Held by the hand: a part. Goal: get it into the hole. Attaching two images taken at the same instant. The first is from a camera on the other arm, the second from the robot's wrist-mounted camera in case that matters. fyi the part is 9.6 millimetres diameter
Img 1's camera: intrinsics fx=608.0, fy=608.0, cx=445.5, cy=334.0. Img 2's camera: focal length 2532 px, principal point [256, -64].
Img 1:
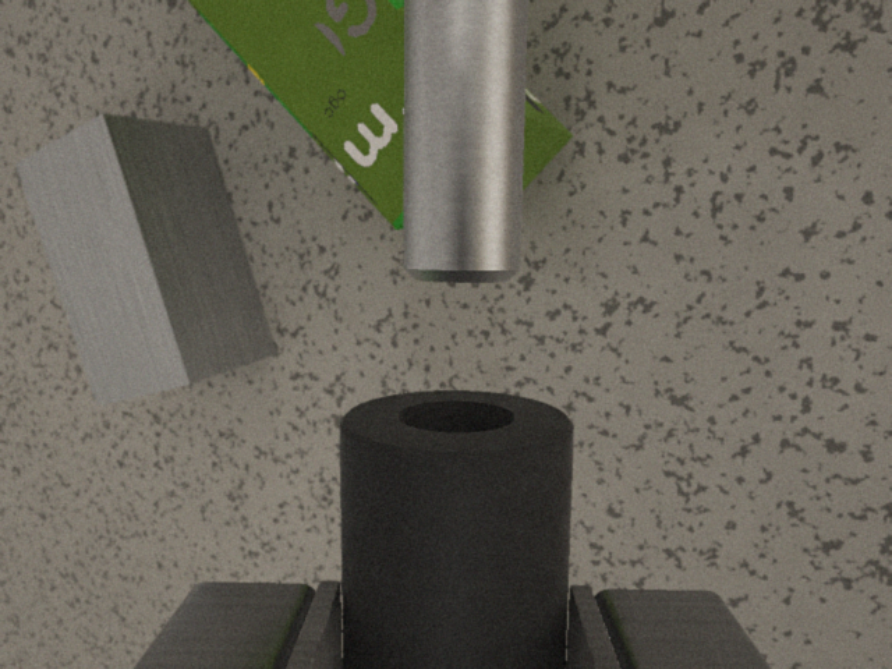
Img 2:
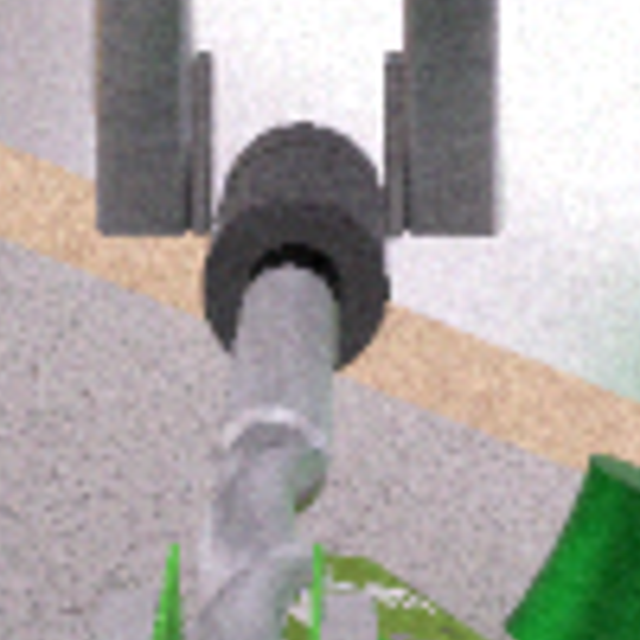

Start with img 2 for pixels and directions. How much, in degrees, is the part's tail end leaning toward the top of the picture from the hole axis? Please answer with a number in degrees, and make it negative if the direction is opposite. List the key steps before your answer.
Leading end at [289, 311]
50 mm back along its center line: [270, 471]
If it were straight, that would be at [274, 469]
The difference has a component of 1.9 px toward the bottom of the picture
At about 11.98 px/mm, that's 1.9 / 11.98 = 0.2 mm
Its tail end leans asin(0.2 / 50) = 0° that way
Answer: 0
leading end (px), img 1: [461, 280]
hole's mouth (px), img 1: [456, 415]
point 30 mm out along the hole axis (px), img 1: [460, 48]
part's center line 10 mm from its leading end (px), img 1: [463, 155]
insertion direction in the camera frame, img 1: [-0.01, 0.99, 0.14]
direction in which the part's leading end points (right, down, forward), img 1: [-0.01, 0.99, 0.13]
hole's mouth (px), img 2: [294, 290]
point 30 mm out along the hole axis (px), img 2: [287, 369]
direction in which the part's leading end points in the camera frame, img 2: [0.04, -0.11, 0.99]
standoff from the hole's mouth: 11.6 mm
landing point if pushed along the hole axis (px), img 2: [291, 282]
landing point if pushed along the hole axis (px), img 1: [459, 417]
